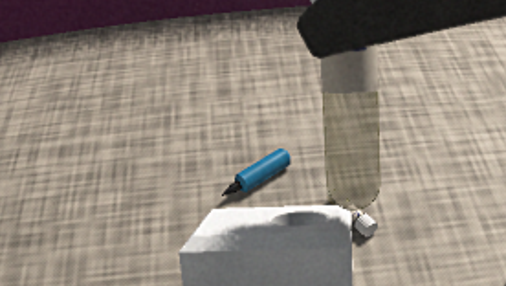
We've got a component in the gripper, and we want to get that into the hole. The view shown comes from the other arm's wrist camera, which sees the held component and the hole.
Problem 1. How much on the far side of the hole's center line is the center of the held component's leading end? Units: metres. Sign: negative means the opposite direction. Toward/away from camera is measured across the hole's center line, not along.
-0.008
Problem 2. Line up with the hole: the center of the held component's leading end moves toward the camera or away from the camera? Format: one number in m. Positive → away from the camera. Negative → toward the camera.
+0.008
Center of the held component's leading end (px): [354, 209]
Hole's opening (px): [299, 217]
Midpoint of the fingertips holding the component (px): [317, 40]
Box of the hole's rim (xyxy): [271, 210, 326, 225]
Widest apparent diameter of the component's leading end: 24 px
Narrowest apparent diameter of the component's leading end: 6 px
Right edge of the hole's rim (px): [326, 216]
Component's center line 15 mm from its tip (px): [350, 111]
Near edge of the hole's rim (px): [298, 225]
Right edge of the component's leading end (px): [366, 208]
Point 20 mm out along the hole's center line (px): [292, 97]
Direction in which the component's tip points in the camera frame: [0.04, 0.97, 0.26]
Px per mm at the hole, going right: 6.0
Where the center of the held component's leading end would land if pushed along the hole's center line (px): [354, 228]
